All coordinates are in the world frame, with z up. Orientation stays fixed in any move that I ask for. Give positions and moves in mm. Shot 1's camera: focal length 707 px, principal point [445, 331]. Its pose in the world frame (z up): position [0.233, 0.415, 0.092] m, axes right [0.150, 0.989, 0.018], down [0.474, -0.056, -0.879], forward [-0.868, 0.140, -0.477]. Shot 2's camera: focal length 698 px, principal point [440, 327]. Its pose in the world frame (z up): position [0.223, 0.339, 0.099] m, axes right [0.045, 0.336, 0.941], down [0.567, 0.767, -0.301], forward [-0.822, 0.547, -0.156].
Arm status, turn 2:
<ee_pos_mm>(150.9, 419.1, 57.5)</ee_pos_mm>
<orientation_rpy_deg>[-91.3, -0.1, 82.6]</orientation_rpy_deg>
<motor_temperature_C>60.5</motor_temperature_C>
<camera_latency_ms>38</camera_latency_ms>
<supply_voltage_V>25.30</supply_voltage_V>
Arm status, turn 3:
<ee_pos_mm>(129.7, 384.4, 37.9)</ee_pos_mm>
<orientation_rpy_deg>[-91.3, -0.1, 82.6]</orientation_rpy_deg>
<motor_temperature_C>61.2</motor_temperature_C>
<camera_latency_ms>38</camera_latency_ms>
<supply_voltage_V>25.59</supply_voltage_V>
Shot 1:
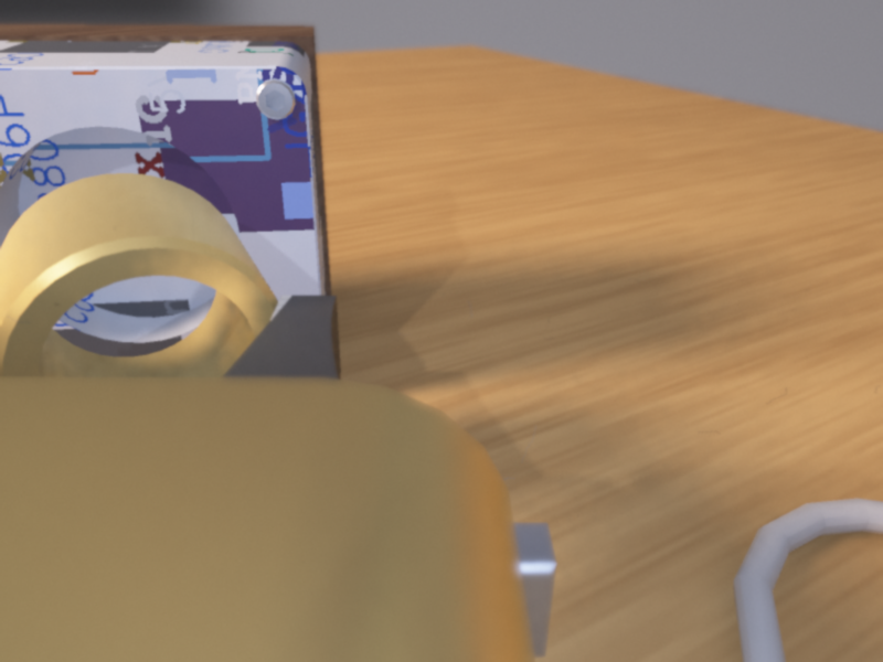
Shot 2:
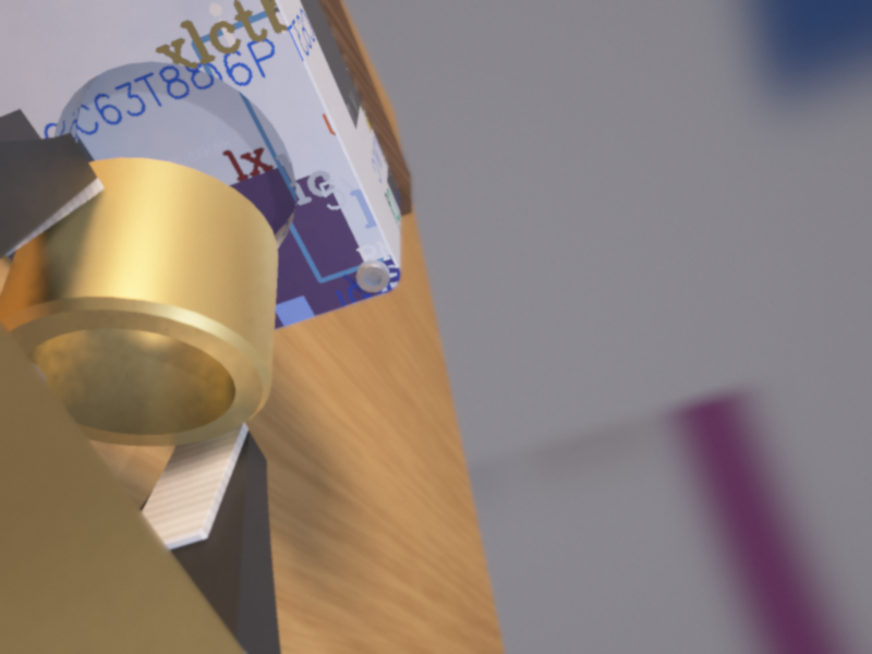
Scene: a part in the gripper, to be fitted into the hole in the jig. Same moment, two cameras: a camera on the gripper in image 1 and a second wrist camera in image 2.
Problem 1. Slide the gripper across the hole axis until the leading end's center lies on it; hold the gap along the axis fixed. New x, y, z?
(129.7, 379.5, 39.5)
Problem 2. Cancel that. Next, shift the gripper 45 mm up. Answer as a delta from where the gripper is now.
(0.0, 0.0, 45.0)
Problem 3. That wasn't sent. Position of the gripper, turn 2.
(150.9, 419.1, 57.5)
